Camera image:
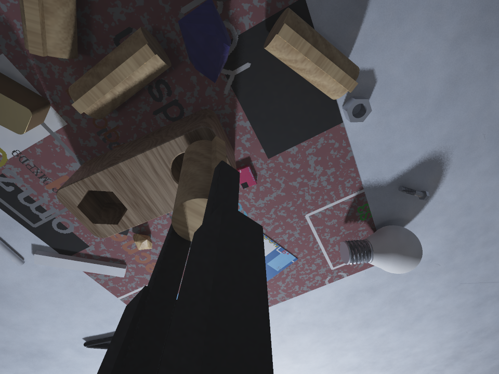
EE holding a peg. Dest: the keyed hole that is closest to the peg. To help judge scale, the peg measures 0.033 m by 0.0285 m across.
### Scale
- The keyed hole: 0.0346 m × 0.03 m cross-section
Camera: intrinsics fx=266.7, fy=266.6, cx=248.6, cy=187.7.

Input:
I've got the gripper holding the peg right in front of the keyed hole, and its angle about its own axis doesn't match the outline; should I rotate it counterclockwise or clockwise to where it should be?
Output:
Rotate it 28.8° clockwise.
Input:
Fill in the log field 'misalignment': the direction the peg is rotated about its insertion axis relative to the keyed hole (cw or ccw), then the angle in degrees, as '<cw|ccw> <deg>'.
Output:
ccw 28.8
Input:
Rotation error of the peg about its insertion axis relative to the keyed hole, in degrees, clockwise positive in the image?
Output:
-28.8
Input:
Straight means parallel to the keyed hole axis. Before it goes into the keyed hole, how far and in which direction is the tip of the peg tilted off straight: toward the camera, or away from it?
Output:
2.0° toward the camera
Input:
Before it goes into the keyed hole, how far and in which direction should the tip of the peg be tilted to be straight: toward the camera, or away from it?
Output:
2.0° away from the camera
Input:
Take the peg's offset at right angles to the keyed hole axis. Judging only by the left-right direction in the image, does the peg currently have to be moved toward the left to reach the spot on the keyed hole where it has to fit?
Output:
Yes
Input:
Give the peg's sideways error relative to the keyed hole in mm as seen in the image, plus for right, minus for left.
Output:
+8.0 mm
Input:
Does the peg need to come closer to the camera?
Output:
No.
